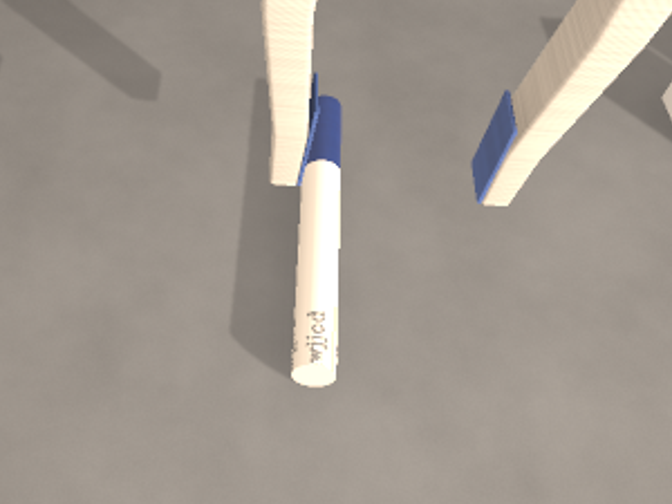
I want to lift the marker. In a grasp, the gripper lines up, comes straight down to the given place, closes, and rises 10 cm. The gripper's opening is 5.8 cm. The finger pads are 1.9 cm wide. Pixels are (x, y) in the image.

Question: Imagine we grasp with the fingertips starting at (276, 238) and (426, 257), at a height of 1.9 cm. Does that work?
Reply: No
